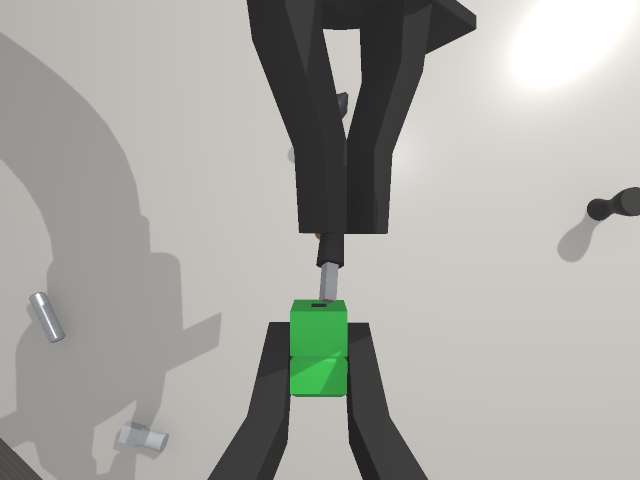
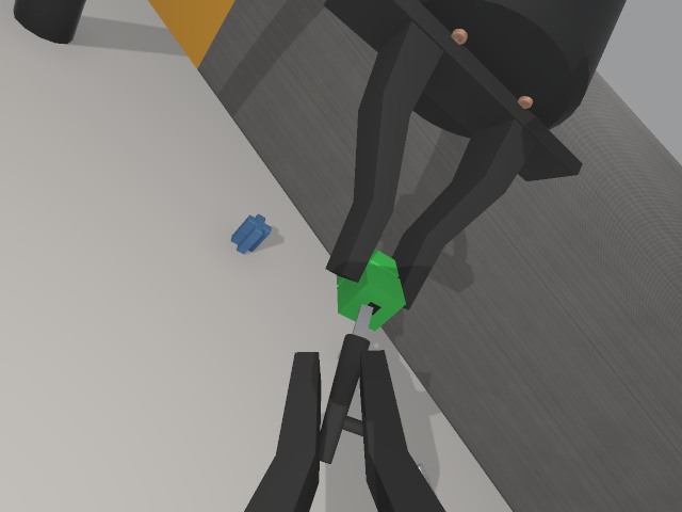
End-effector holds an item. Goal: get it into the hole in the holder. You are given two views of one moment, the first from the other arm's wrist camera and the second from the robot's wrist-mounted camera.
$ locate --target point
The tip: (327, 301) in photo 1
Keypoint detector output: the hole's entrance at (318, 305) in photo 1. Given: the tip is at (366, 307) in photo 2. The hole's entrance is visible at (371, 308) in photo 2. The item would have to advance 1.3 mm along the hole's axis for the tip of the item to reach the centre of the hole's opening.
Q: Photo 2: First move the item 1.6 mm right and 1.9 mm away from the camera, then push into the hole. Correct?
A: Not yet. Tilt the item's tail end 21° right and 17° towards the camera, pivoting on its tip. Roll it 25° clockwise, as seen from its tail end. Then make that move, and push it straight in.
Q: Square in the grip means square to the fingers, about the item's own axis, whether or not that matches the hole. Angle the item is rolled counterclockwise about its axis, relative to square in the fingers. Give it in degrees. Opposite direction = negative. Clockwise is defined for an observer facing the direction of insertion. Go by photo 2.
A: -9
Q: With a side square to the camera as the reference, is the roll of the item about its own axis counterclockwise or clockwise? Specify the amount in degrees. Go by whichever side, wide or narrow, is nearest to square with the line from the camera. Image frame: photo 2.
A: Can't tell exactly from this view: probably between 17° clockwise and 14° counterclockwise. I'd look again from closer, or from another side.
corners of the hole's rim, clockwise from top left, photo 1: (311, 303), (326, 303), (326, 306), (311, 306)
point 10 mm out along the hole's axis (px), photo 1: (319, 270)
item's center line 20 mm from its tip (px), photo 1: (331, 238)
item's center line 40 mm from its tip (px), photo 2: (326, 444)
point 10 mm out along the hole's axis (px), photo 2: (375, 332)
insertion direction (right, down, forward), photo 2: [-0.04, -0.60, 0.80]
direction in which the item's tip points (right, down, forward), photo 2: [0.29, -0.80, 0.53]
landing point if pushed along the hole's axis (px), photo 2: (366, 305)
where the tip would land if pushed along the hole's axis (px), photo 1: (327, 305)
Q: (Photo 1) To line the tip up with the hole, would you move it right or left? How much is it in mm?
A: left, 2.5 mm
